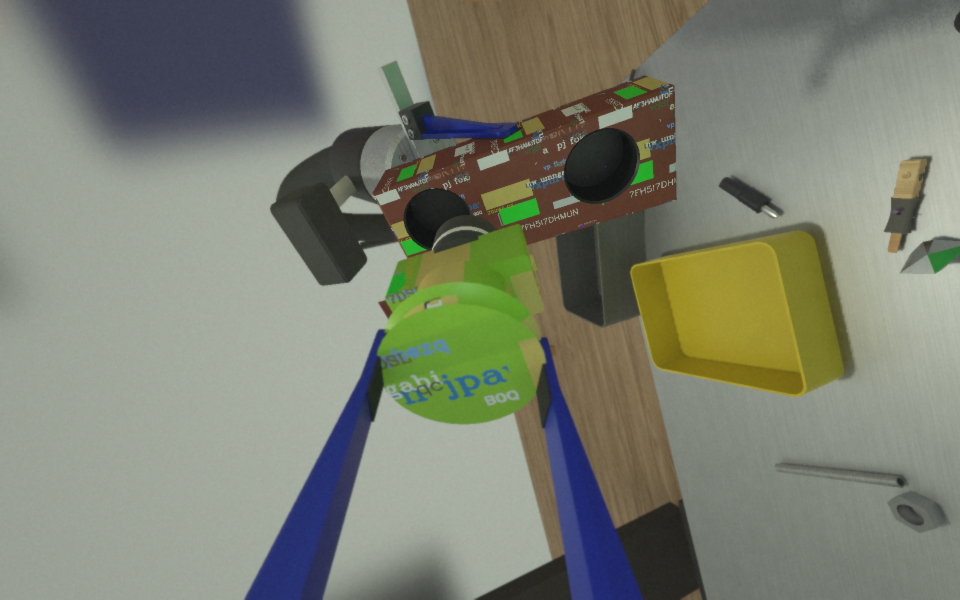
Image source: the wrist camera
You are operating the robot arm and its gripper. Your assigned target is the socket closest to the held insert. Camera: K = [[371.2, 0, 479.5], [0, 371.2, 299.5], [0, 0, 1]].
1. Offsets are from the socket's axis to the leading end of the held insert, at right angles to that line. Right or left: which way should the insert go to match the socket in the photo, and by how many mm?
Left, 14.4 mm
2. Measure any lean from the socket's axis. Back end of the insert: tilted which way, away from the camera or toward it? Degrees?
Toward the camera, 2°
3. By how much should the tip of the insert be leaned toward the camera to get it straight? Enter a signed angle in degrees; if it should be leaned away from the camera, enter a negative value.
2°
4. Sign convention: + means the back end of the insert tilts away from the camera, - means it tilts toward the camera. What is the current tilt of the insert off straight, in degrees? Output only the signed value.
-2
